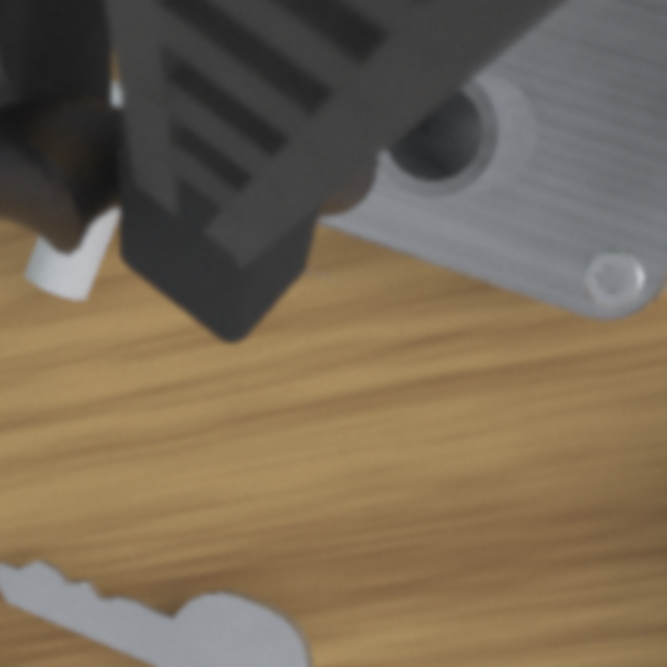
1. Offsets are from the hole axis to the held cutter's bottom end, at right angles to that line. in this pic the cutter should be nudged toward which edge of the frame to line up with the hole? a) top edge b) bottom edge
a

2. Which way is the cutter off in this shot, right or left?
It's off to the left.
